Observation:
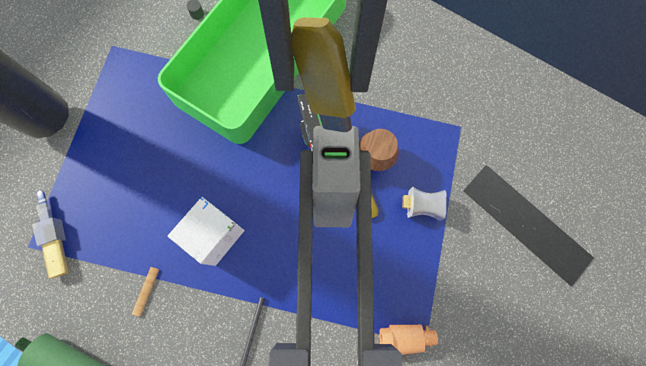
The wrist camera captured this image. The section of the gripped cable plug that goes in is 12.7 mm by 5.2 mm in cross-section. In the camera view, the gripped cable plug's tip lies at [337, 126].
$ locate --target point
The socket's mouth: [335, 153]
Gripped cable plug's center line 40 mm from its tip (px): [315, 39]
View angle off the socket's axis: 28°
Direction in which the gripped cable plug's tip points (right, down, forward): [0.21, 0.61, 0.76]
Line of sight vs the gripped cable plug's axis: 47°
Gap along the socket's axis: 25.8 mm
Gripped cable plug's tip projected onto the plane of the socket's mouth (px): [334, 156]
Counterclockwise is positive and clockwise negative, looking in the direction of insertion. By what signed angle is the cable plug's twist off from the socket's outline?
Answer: -22°
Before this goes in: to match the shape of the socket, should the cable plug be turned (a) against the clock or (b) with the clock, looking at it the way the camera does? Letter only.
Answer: a
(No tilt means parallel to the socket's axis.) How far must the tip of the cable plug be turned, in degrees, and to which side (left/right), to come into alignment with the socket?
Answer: 14 degrees, left
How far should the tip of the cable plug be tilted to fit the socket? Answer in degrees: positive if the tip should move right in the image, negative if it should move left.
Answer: -14°
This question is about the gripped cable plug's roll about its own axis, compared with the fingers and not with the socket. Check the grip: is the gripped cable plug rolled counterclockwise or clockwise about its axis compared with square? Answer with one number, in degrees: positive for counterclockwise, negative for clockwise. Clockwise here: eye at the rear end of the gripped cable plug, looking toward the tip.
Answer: -24
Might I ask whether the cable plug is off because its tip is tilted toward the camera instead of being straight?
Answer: Yes
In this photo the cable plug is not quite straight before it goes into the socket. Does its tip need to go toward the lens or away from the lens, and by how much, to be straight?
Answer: Away from the lens, 14°
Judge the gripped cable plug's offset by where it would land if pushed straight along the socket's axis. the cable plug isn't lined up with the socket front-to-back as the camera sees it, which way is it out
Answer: forward, toward the camera
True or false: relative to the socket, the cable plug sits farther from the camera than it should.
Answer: False
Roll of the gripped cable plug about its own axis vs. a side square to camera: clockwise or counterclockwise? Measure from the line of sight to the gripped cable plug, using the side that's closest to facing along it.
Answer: Clockwise
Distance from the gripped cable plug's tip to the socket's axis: 1.6 mm
